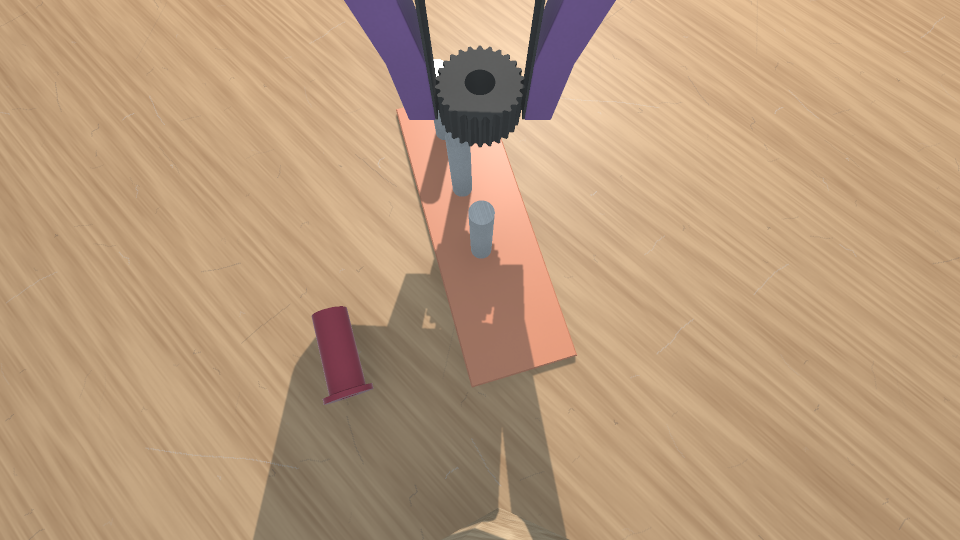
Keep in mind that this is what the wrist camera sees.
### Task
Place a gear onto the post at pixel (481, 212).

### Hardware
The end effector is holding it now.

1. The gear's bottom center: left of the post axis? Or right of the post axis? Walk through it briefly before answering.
Bottom at (480, 111), post at (481, 212)
Gap along the axis ≈ 6.4 mm
Pushed straight on, it lands at (480, 124)
Its miss has a component of 1.9 px left
Scale that way ≈ 3.0 px/mm
Offset = 1.9 / 3.0 = 0.6 mm
=> left
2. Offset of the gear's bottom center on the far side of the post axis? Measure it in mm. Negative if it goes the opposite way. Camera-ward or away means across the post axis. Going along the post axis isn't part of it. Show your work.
Bottom at (480, 111), post at (481, 212)
Gap along the axis ≈ 6.4 mm
Pushed straight on, it lands at (480, 124)
Its miss has a component of 88.1 px away from the camera
Scale that way ≈ 2.68 px/mm
Offset = 88.1 / 2.68 = 32.9 mm
=> 32.9
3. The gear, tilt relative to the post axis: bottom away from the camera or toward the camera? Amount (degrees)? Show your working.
Bottom at (480, 111)
10 mm back along its center line: (480, 90)
If it were straight, that would be at (480, 90)
The difference has a component of 0.0 px toward the camera
At about 2.78 px/mm, that's 0.0 / 2.78 = 0.0 mm
Its rear end leans asin(0.0 / 10) = 0° that way
=> 0 degrees
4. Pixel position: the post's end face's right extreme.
(494, 212)
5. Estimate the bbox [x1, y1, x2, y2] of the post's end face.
[468, 200, 494, 224]
